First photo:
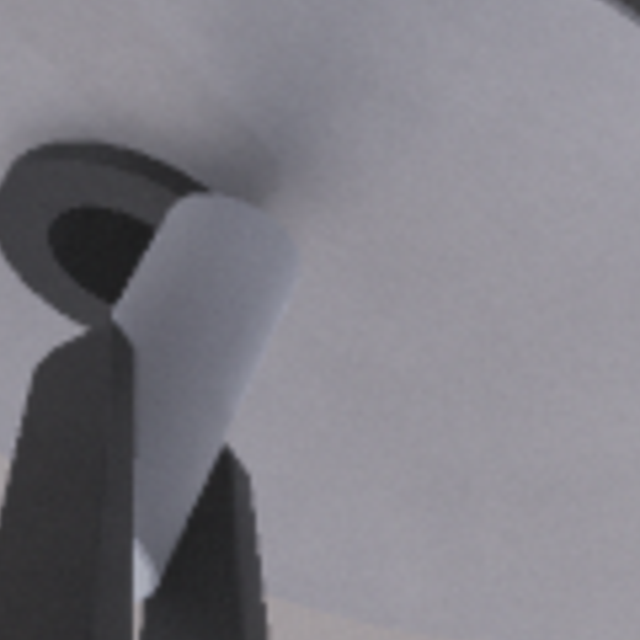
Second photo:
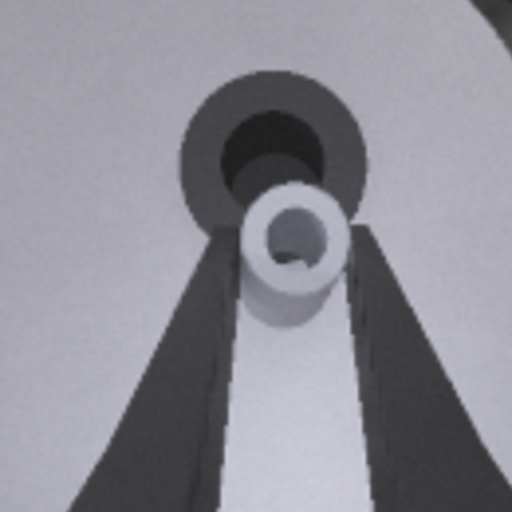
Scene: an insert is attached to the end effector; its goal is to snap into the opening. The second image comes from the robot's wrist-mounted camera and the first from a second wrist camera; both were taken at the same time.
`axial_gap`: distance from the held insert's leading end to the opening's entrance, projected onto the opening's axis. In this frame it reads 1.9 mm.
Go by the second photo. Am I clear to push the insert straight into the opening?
Not yet. Swing the insert's rear end 3° to the left, pivoting on its tip. Move the insert 1 mm to the left and 11 mm toward the top of the picture. Then push it straight in.
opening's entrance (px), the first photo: (120, 260)
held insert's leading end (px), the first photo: (233, 247)
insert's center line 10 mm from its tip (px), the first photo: (168, 373)
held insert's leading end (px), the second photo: (283, 279)
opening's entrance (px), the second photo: (273, 162)
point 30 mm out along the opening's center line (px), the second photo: (267, 86)
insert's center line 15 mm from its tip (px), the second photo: (292, 253)
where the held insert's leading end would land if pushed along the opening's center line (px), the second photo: (283, 281)
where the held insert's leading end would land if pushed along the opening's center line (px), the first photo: (243, 223)
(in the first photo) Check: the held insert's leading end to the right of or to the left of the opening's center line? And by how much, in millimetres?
6 mm right
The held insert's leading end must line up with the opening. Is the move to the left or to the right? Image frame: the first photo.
left
